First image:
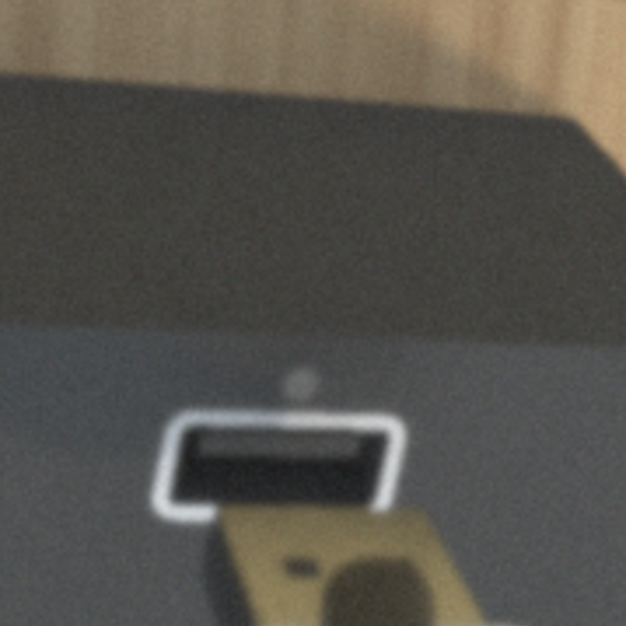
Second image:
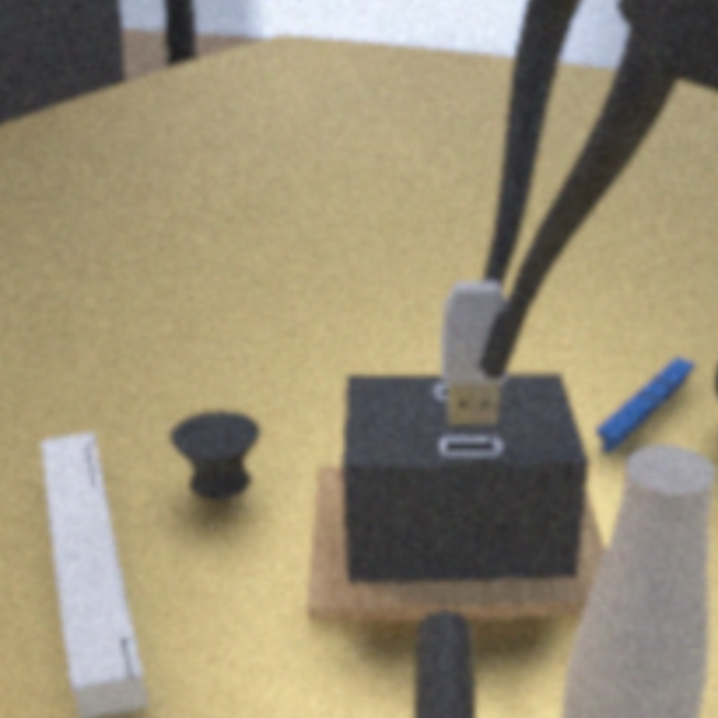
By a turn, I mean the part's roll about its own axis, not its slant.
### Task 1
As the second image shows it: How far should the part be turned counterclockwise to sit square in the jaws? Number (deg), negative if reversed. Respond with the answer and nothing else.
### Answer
12
